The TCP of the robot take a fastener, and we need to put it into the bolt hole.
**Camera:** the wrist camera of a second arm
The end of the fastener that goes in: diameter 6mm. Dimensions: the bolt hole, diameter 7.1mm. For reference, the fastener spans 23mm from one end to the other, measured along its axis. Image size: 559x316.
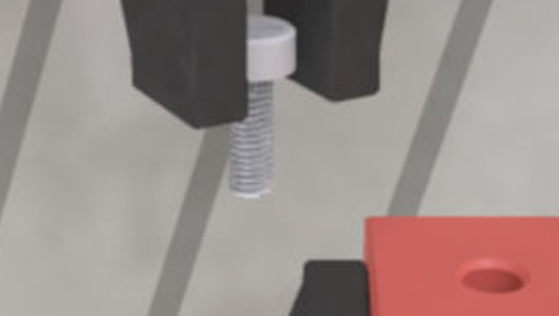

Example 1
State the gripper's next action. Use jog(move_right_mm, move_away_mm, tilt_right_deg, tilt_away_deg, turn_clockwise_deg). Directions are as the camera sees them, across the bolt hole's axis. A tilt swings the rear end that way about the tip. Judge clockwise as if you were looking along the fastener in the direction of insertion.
jog(30.4, -23.1, -1, 1, 0)
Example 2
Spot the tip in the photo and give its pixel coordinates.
(250, 188)
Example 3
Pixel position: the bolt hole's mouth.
(493, 275)
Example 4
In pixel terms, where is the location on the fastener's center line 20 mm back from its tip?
(251, 46)
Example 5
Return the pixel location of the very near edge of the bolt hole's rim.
(495, 290)
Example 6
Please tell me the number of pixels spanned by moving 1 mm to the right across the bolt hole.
8.6
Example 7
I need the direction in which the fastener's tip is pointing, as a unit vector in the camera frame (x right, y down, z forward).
[-0.04, 0.94, 0.35]
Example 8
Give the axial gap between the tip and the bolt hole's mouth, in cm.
0.04 cm
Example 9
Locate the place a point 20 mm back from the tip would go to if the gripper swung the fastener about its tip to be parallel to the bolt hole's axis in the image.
(248, 45)
